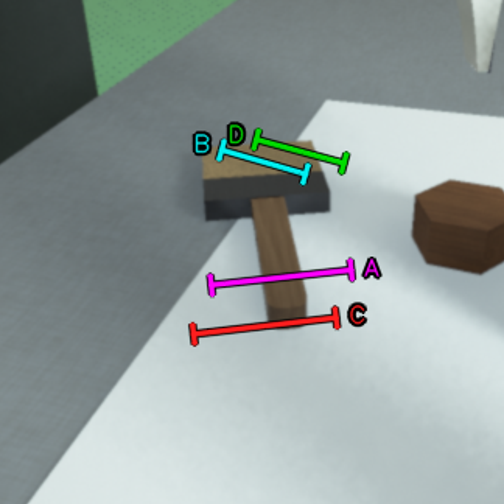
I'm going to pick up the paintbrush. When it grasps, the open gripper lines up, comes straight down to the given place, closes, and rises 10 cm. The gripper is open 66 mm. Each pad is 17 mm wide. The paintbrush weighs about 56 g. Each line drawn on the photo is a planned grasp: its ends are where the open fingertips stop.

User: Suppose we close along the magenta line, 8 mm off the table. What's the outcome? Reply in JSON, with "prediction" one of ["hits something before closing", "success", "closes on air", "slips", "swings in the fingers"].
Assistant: {"prediction": "success"}
